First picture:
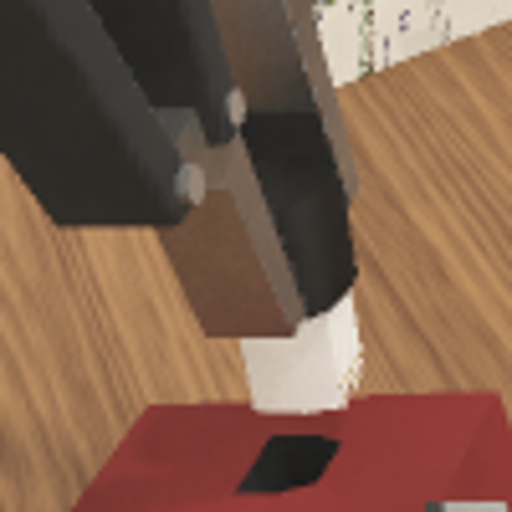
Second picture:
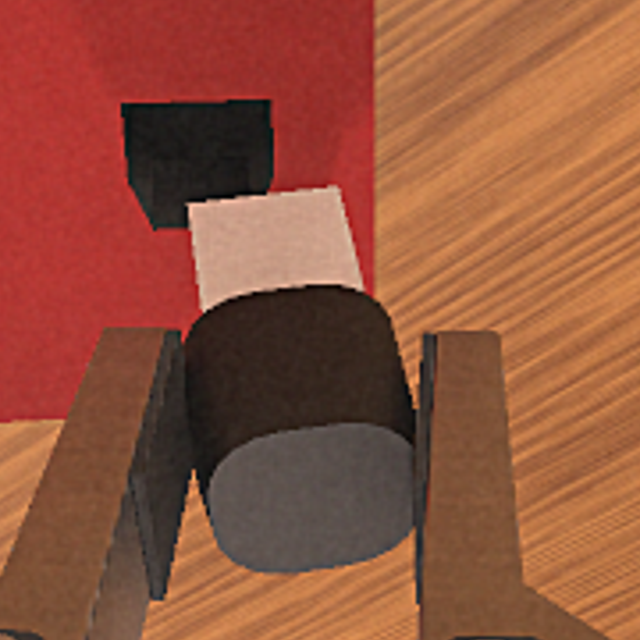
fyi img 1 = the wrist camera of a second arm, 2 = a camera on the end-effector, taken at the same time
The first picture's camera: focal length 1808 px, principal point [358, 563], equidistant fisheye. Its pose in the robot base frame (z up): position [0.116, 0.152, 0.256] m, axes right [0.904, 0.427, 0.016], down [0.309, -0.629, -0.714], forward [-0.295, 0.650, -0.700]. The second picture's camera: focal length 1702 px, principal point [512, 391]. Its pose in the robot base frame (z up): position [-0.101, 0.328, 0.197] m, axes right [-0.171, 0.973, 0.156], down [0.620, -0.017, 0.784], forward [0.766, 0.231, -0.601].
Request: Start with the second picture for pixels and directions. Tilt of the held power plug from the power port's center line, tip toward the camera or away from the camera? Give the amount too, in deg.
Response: toward, 8.6°

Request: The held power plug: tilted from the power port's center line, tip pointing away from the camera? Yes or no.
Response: no

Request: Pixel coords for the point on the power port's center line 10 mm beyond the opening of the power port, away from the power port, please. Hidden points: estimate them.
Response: [203, 210]

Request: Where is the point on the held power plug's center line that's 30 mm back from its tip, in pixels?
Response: [309, 459]

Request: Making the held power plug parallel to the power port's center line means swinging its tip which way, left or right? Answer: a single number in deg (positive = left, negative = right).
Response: -2.2

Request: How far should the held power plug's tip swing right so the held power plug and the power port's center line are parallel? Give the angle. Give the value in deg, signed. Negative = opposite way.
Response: 2.2

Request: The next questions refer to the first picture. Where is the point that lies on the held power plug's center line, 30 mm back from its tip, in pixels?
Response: [278, 213]

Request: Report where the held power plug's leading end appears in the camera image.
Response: [312, 387]

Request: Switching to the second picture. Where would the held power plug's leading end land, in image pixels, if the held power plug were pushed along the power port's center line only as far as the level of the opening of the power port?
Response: [263, 206]

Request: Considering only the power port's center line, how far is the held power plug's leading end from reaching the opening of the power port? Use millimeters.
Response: 9.7 mm

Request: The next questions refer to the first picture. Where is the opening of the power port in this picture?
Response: [290, 463]

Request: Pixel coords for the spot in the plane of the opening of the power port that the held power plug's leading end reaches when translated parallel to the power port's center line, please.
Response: [332, 439]

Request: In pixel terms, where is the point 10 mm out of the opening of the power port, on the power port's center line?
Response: [269, 410]

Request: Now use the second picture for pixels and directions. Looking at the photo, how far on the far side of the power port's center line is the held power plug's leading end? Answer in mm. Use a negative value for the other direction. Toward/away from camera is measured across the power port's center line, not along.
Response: 5.1

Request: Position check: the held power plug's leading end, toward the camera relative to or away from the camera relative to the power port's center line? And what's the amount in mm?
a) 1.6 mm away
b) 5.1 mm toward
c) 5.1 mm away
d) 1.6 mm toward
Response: c

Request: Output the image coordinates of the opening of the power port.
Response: [200, 166]

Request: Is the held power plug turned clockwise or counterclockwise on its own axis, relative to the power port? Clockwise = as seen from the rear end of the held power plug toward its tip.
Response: counterclockwise

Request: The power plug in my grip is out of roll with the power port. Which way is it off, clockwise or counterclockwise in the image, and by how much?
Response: Counterclockwise, by 3.6°.

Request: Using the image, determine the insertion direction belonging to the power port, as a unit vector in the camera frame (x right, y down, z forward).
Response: [-0.18, -0.53, 0.83]

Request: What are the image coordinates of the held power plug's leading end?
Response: [269, 251]
